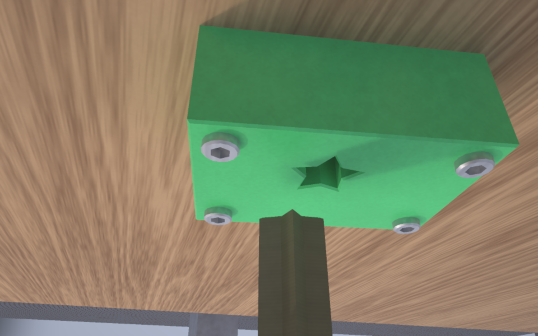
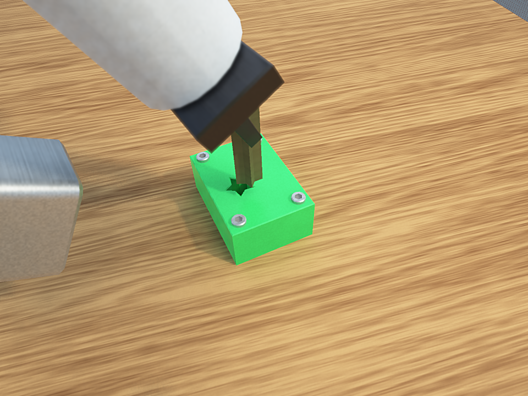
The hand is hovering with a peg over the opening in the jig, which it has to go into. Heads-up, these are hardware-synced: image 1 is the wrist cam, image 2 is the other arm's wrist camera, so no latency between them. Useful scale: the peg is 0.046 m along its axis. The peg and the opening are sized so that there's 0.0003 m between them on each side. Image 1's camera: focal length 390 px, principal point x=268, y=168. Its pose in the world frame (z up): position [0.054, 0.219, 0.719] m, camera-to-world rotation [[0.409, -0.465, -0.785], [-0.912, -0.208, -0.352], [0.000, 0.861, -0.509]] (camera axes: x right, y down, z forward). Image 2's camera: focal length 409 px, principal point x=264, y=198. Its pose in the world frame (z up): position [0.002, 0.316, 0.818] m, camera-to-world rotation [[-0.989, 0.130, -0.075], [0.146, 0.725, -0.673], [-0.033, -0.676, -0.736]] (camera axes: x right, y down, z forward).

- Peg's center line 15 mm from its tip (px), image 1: x=293, y=303
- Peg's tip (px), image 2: x=248, y=178
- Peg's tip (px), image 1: x=290, y=221
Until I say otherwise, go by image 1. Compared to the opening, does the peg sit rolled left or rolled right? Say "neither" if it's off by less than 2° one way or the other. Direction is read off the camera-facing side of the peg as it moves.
Left
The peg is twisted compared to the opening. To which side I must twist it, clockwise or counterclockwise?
Clockwise
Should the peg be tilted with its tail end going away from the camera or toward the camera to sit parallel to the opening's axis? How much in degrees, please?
0°
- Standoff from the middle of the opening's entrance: 8.9 mm
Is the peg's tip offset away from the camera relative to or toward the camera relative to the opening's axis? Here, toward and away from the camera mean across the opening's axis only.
Away
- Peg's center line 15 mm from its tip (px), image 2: x=246, y=153
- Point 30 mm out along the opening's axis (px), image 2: x=233, y=134
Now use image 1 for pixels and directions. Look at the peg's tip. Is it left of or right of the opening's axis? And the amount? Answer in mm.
Left, 7.1 mm
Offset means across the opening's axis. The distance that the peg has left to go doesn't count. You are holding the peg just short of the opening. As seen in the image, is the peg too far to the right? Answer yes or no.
No
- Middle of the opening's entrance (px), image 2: x=239, y=184
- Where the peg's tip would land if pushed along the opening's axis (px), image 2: x=250, y=192
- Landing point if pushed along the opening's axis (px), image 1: x=289, y=180
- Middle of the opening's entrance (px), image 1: x=325, y=176
